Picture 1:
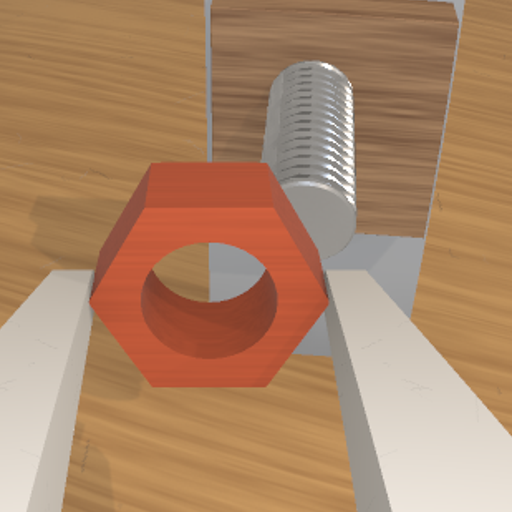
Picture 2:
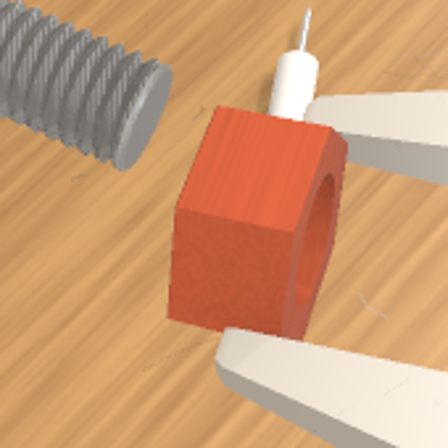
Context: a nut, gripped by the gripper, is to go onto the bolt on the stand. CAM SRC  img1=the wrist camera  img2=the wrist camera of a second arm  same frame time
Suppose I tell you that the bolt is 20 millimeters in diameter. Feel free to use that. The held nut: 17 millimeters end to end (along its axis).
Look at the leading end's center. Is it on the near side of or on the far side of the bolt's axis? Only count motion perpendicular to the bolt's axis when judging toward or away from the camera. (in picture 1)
Near side

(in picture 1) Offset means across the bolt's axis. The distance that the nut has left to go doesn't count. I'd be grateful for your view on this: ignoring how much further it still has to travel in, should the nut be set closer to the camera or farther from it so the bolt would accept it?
farther

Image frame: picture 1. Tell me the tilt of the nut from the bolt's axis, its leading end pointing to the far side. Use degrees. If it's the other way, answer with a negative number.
12

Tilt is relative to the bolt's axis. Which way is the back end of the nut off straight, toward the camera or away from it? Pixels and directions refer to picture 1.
Toward the camera, by 12°.

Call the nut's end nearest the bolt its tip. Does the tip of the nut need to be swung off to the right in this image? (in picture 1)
Yes.

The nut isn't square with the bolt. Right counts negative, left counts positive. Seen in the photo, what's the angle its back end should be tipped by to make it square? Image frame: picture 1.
6°
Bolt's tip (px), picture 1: (305, 224)
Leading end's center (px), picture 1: (209, 249)
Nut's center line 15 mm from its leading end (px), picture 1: (209, 296)
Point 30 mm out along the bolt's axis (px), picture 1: (298, 339)
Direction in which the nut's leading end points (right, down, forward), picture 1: [0.00, -0.49, 0.87]
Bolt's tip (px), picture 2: (148, 119)
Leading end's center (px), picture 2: (205, 216)
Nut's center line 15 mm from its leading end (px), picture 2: (302, 238)
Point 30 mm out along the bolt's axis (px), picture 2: (316, 193)
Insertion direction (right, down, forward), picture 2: [-0.88, -0.42, 0.24]
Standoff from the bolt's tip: 17 mm
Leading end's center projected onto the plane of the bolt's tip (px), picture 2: (104, 170)
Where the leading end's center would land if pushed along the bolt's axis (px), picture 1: (220, 189)
